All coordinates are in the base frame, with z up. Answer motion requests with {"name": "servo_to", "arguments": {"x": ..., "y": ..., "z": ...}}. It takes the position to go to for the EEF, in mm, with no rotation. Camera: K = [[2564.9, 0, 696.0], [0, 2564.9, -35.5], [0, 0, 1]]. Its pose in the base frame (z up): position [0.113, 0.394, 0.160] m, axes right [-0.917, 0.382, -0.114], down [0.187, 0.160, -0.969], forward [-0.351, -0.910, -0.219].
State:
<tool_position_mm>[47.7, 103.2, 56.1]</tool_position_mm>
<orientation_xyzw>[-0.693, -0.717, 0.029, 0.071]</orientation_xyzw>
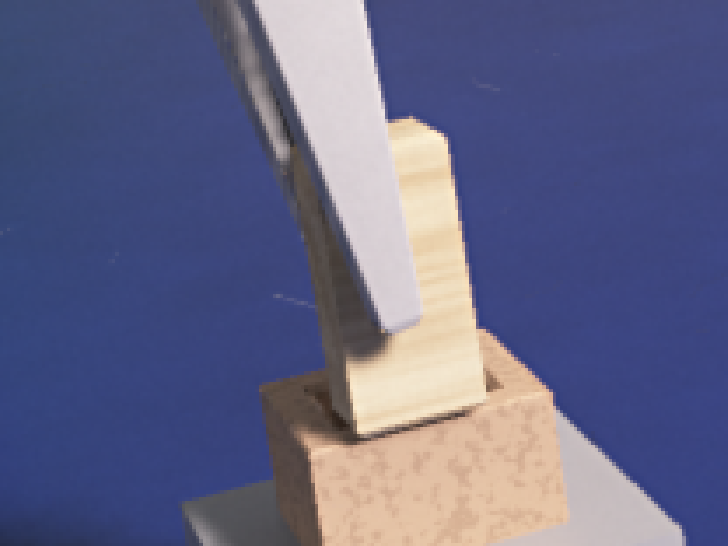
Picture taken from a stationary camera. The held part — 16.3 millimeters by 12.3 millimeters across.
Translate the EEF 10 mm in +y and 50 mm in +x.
{"name": "servo_to", "arguments": {"x": 97.7, "y": 113.2, "z": 56.1}}
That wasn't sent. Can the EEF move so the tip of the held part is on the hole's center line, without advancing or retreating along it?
{"name": "servo_to", "arguments": {"x": 46.0, "y": 93.1, "z": 56.1}}
